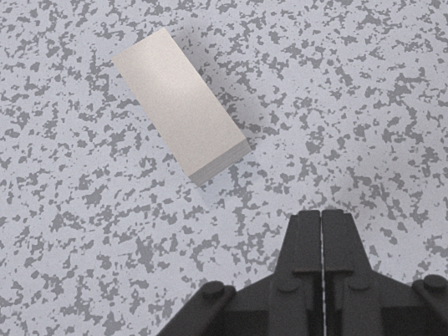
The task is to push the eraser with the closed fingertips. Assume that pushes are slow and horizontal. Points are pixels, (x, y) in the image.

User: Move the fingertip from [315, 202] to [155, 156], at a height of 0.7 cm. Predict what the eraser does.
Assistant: It slides, and turns clockwise by about 35° (seen from above).

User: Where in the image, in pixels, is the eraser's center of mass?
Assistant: [180, 104]

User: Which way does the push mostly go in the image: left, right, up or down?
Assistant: left
